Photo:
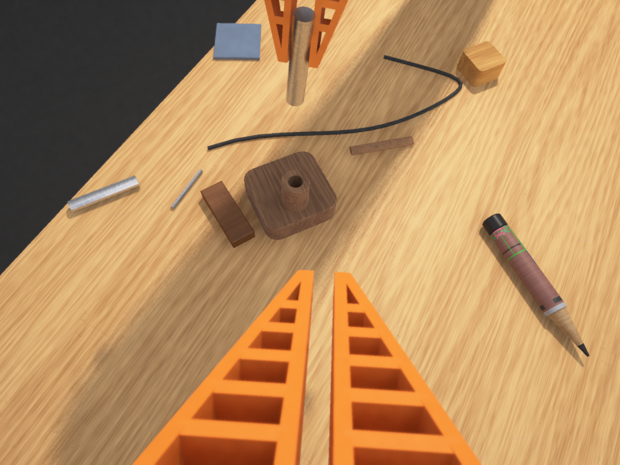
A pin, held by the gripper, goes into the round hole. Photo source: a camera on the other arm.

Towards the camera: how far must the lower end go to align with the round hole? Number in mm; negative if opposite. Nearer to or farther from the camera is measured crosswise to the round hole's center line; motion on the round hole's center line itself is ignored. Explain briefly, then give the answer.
Lower end at [294, 99], round hole at [295, 181]
Gap along the axis ≈ 88.7 mm
Pushed straight in, it lands at [294, 186]
Its miss has a component of 5.4 px towards the camera
Scale that way ≈ 1.18 px/mm
Offset = 5.4 / 1.18 = 4.6 mm
=> -4.6
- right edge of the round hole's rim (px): [302, 181]
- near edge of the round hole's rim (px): [295, 187]
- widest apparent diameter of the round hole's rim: 15 px
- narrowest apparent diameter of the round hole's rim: 12 px
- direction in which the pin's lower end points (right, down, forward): [-0.11, 0.43, 0.90]
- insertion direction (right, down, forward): [-0.03, 0.45, 0.89]
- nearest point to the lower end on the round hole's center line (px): [296, 92]
